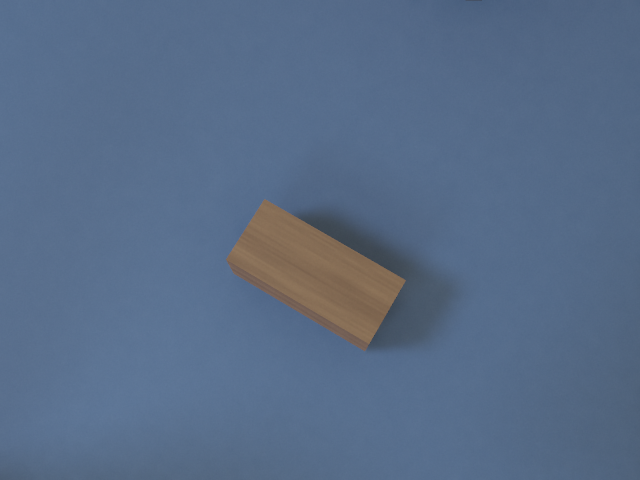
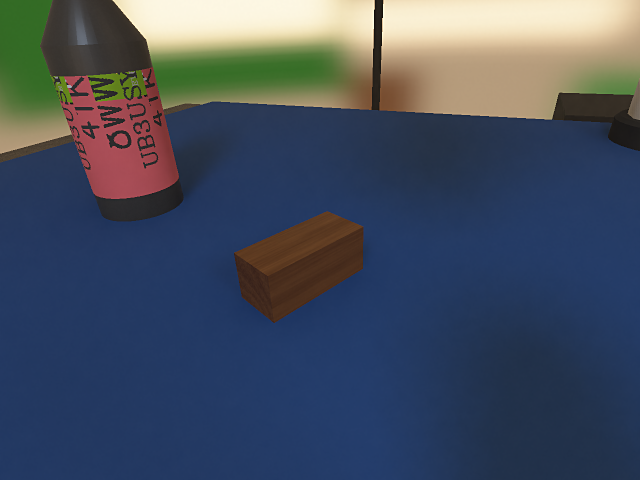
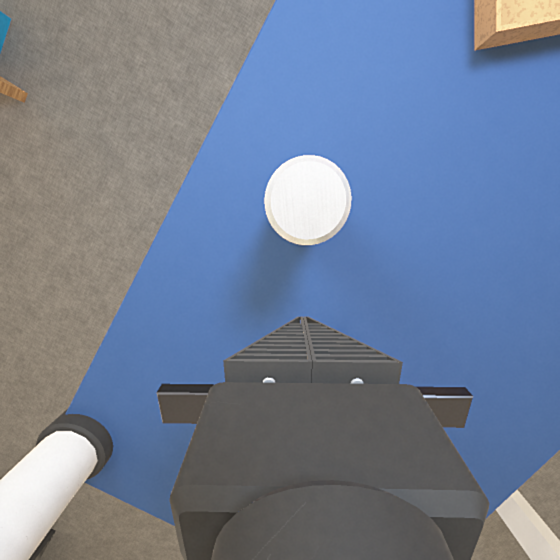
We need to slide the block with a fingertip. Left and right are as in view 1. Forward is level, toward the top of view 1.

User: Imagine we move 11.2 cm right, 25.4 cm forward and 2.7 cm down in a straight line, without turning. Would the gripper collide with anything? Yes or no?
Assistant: No
